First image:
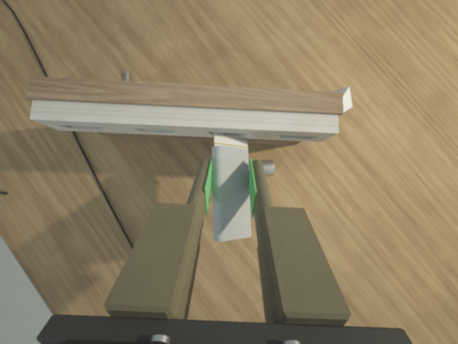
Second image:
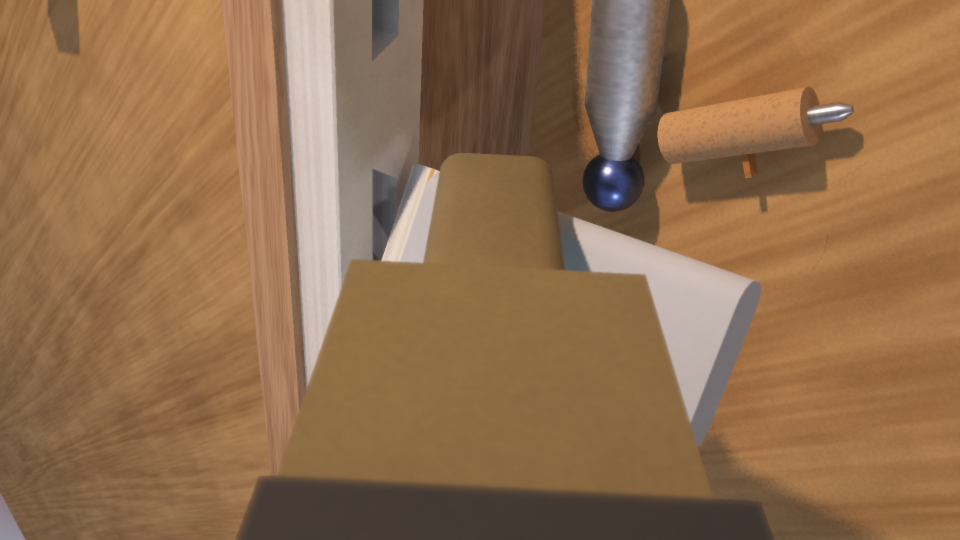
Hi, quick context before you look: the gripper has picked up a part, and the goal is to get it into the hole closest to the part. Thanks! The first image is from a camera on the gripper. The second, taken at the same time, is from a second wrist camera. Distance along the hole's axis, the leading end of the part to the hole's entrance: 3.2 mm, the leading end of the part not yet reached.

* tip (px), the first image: [230, 138]
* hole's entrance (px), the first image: [227, 134]
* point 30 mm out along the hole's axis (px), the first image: [226, 173]
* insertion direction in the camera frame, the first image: [0.04, -0.99, 0.11]
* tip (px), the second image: [399, 229]
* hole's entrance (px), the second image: [384, 234]
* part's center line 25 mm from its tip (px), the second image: [488, 267]
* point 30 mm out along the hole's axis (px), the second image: [490, 287]
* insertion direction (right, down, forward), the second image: [-0.76, -0.38, 0.53]
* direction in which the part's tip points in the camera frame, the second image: [-0.76, -0.33, 0.57]
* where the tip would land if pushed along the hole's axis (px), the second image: [389, 224]
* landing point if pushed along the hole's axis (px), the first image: [230, 134]
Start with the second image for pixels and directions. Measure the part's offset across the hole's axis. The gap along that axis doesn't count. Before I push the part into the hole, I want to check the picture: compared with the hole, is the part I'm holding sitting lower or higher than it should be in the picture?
higher
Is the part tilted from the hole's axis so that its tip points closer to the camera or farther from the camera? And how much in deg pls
2.7 degrees farther
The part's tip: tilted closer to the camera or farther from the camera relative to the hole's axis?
farther
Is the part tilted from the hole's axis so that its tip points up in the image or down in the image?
down
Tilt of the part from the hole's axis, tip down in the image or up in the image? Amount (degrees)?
2.1 degrees down
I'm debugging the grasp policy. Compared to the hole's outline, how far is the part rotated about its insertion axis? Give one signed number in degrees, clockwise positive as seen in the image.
27.3°
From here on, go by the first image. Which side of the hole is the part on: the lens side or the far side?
the far side
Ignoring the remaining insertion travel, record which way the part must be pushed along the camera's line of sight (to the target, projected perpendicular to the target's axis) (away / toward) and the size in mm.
Toward, 1.4 mm
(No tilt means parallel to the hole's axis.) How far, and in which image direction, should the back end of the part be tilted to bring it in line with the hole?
3.3° to the left
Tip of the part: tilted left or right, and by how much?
Left by 3.3°
